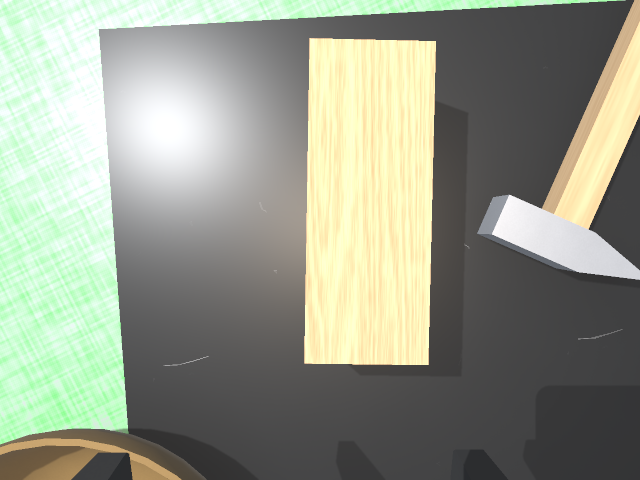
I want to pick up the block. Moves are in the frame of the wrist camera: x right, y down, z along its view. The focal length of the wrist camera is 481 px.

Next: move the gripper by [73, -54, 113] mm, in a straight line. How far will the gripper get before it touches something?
About 101 mm
